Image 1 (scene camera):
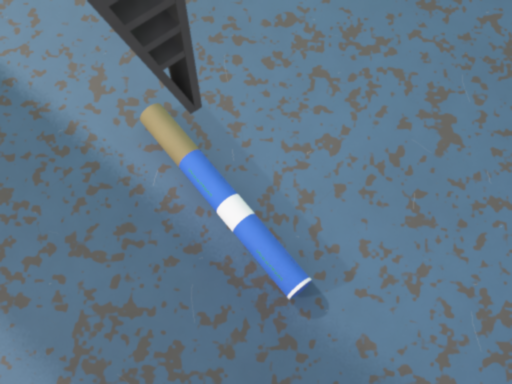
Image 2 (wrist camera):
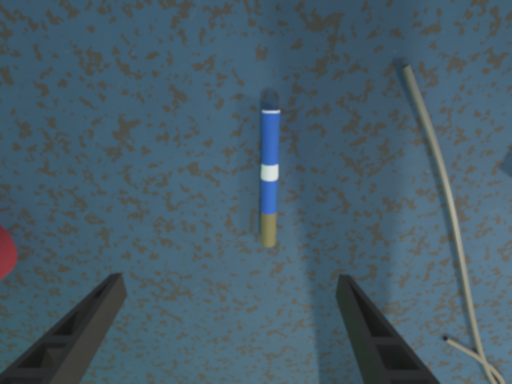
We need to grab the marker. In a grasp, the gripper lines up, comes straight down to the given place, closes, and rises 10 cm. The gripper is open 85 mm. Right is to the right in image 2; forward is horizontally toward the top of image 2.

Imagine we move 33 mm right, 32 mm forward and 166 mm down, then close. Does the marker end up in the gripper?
Yes.
